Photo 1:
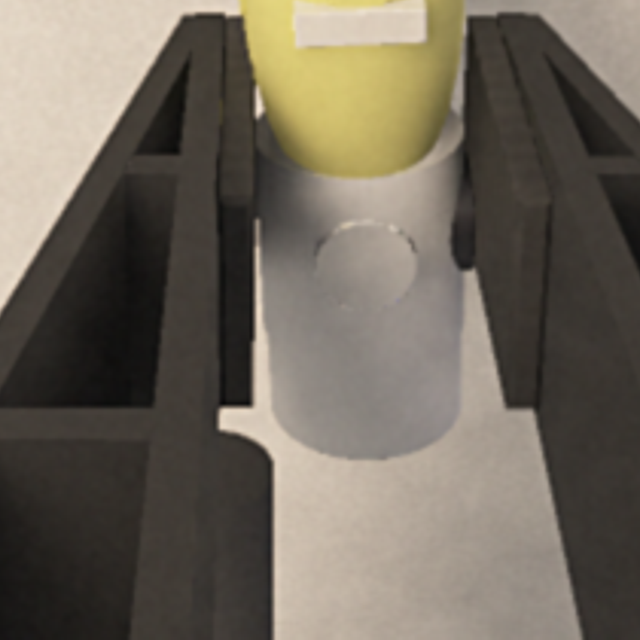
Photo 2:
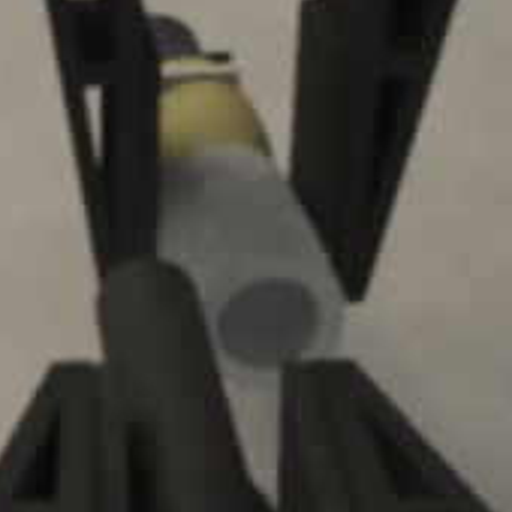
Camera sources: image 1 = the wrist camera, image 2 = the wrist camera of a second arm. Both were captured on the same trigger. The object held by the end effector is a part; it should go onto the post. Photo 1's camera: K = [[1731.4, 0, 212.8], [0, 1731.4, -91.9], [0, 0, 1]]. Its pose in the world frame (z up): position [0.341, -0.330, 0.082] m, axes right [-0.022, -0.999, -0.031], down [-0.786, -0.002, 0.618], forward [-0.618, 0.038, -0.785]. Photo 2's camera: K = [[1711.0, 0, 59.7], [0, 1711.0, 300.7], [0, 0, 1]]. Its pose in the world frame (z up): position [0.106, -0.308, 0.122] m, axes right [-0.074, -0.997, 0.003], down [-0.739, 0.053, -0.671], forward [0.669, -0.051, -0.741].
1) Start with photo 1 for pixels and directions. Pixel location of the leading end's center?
[365, 402]
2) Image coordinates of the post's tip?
[213, 468]
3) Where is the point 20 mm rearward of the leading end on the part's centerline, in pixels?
[359, 192]
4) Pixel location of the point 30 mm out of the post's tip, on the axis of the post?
[208, 145]
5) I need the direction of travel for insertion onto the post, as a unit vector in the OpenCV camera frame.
[0.01, 0.94, 0.35]
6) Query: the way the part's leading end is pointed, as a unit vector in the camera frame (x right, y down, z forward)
[0.06, 0.94, 0.34]
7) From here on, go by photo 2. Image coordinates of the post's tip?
[146, 304]
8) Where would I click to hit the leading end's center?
[269, 324]
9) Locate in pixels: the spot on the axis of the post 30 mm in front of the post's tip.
[116, 170]
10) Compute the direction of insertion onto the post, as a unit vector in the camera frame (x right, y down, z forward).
[0.07, 0.50, -0.86]
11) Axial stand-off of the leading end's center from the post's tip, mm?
3.1 mm
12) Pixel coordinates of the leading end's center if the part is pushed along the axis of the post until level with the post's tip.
[274, 340]
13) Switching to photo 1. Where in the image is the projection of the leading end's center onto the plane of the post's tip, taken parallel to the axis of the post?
[365, 432]
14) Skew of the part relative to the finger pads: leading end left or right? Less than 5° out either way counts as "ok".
ok
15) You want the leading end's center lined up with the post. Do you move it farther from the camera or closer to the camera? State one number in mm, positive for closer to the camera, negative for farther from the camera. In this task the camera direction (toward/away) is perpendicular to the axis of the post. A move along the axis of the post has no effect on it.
5.0
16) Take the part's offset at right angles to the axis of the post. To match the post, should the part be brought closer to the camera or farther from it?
Closer
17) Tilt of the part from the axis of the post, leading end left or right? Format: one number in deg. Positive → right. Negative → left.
3
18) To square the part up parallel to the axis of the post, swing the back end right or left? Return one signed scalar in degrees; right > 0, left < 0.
3
